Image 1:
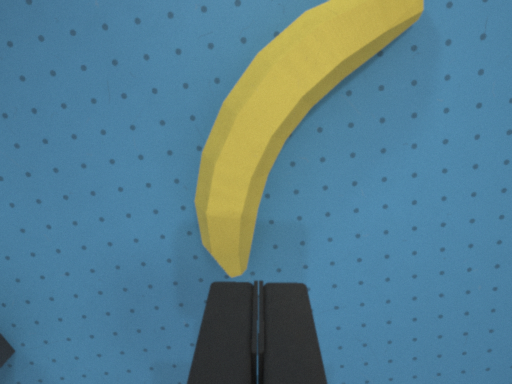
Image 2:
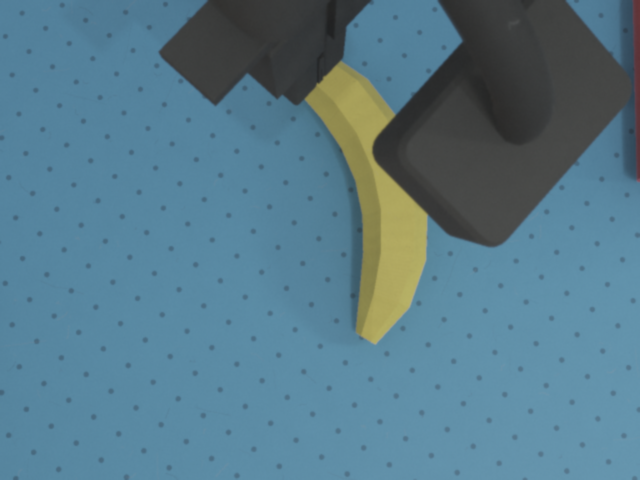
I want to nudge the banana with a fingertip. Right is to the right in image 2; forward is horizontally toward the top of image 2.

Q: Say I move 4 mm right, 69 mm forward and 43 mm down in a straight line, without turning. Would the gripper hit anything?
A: No.
